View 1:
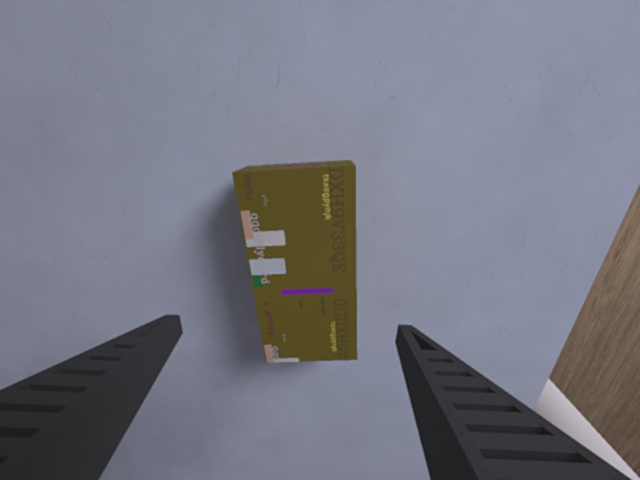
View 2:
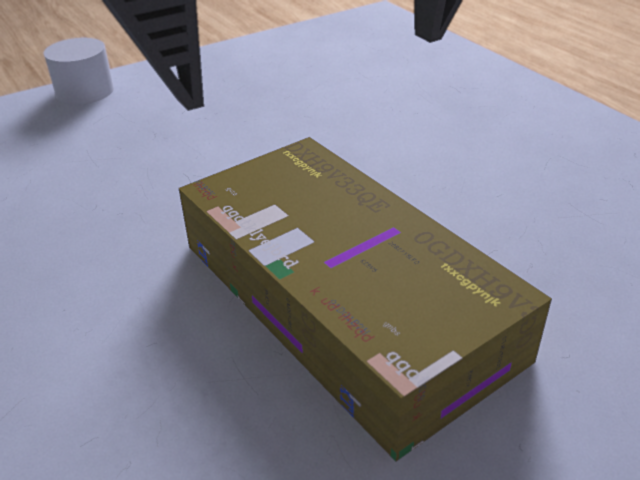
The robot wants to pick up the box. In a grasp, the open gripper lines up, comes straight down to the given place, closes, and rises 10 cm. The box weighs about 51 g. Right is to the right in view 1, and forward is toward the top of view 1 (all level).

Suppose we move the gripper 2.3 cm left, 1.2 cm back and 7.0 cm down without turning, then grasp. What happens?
A finger hits the box on the way in.

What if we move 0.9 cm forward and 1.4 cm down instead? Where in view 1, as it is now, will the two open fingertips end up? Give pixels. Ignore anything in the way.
[195, 280] and [389, 289]

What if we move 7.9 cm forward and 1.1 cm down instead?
[146, 69] and [417, 80]
